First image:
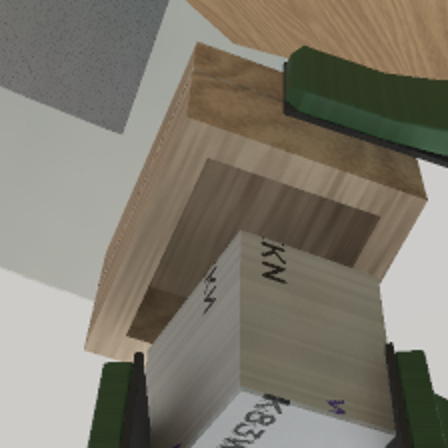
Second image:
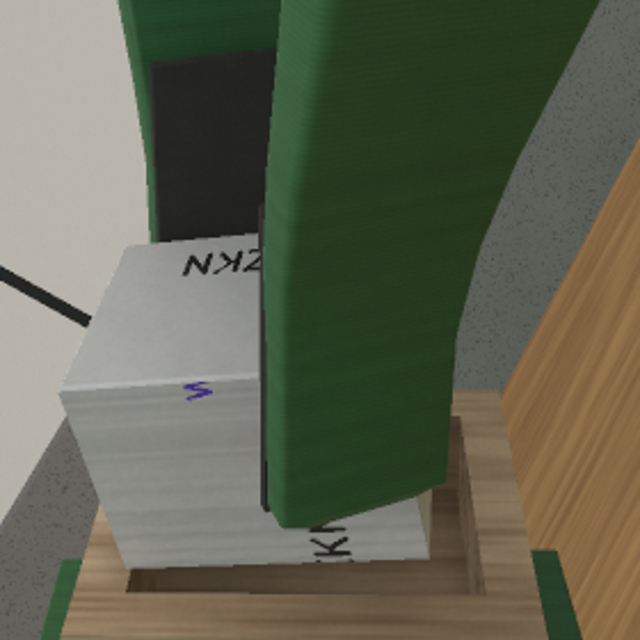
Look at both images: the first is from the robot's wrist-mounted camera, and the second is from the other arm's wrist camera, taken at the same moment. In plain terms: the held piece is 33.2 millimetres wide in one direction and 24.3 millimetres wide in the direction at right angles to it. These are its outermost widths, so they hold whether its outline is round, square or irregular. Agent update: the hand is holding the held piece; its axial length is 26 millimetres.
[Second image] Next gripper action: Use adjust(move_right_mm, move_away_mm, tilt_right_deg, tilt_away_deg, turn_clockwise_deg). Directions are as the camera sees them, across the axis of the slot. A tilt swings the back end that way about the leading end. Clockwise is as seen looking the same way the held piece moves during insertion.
adjust(2.2, 2.5, 10, 5, -6)

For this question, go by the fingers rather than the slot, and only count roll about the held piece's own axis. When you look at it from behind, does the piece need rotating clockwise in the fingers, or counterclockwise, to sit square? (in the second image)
counterclockwise

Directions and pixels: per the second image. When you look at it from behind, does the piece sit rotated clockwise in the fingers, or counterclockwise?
clockwise
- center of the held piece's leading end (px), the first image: [259, 312]
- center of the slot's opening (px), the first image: [249, 278]
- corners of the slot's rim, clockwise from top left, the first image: [207, 157], [381, 216], [287, 385], [125, 336]
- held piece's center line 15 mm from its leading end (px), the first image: [260, 399]
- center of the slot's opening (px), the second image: [309, 495]
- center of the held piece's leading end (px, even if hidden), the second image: [290, 478]
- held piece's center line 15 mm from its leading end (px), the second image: [263, 378]
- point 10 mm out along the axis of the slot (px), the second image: [308, 427]
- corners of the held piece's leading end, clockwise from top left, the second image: [181, 413], [432, 397], [425, 558], [131, 568]
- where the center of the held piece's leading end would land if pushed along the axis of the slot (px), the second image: [291, 511]
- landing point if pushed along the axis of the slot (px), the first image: [259, 291]

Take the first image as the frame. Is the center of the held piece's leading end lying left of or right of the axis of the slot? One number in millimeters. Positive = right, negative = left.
1.7

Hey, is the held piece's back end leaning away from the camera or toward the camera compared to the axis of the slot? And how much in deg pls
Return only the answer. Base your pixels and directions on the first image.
11 deg away

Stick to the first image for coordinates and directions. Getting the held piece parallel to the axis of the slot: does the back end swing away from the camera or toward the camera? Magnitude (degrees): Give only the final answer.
11 deg toward
